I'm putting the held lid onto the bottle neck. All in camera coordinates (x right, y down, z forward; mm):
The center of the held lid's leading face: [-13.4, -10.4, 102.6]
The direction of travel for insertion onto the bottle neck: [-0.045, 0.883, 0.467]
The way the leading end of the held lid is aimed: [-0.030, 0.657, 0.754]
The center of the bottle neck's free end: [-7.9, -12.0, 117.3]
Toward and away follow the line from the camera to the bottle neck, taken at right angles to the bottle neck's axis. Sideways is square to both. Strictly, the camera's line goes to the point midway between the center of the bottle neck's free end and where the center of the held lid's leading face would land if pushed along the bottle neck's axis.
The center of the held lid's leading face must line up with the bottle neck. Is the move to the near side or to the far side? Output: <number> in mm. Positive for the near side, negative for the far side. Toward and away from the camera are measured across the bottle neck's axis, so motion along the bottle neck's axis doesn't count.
-13.2
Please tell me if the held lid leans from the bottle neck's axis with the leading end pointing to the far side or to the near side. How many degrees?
Far side, 21°
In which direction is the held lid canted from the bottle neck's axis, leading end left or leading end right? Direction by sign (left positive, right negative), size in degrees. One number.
-2
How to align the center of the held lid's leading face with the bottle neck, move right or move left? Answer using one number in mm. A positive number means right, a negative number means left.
6.9
